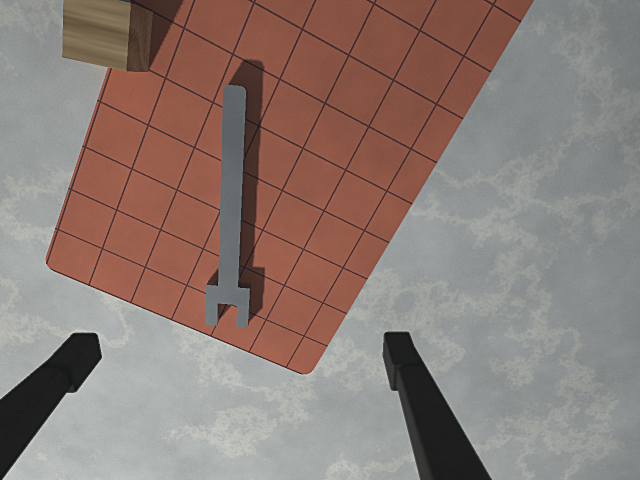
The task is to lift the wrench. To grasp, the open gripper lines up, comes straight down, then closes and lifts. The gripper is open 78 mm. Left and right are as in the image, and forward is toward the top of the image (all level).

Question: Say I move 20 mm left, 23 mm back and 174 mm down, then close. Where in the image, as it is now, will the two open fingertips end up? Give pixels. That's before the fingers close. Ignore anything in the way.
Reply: (194, 226) and (313, 226)

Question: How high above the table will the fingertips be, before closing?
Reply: 4 mm

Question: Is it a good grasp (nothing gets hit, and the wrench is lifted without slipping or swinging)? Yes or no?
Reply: Yes
